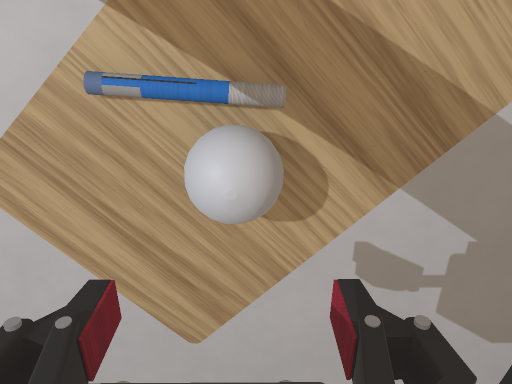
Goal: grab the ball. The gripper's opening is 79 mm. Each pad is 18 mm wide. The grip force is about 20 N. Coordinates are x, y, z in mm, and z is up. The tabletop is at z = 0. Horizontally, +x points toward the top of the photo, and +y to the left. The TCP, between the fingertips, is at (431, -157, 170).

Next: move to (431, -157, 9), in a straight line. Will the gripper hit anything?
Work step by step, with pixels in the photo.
Path of the gripper's tip: (225, 298) to (239, 158)
Height above the table: 170 mm to 9 mm
After 151 mm, the body of the gripper hits the ball at (226, 194).
Answer: Yes.

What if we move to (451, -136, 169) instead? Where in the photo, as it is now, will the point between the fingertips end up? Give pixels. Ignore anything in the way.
(164, 251)

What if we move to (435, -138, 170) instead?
(171, 290)

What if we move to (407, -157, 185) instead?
(224, 379)
